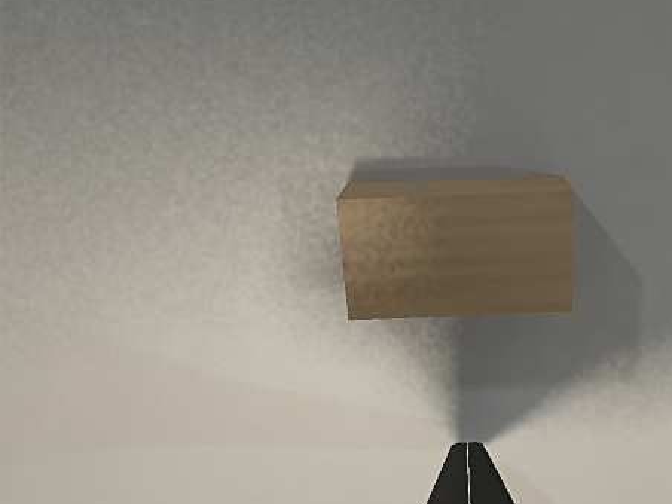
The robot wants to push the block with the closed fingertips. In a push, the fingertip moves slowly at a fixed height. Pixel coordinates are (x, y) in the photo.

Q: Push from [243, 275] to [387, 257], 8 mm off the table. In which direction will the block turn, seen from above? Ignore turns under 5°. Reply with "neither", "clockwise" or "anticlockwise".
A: neither

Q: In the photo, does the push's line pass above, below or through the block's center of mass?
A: Through it

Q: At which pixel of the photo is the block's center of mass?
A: [457, 246]

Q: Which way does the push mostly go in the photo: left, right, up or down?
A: right
